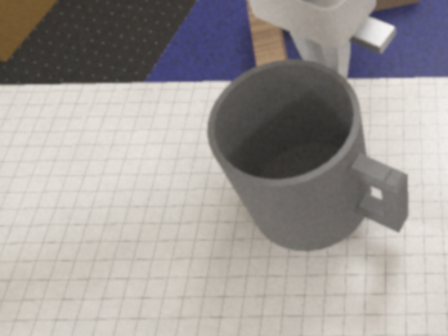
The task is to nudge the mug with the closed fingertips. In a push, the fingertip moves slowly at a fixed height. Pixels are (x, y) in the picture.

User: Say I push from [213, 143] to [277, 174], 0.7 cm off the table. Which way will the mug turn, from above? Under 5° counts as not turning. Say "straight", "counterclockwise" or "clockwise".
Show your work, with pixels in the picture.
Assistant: In the picture, it goes mostly right.
The center of mass is at [310, 169]. Projected to the push's height, it's at [318, 192].
The push's line passes through the center of mass.
Pushing right, through the center of mass, slides it with almost no turn.
Answer: straight
